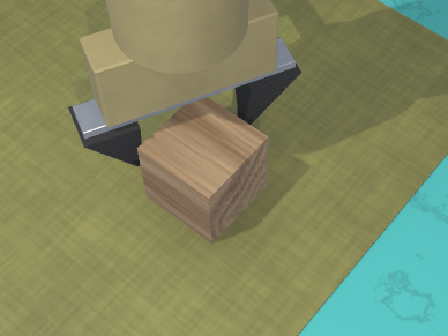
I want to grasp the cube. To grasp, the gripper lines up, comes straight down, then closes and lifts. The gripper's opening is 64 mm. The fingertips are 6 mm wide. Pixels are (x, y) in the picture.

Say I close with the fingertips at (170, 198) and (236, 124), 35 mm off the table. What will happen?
It's held firmly, and lifts cleanly.
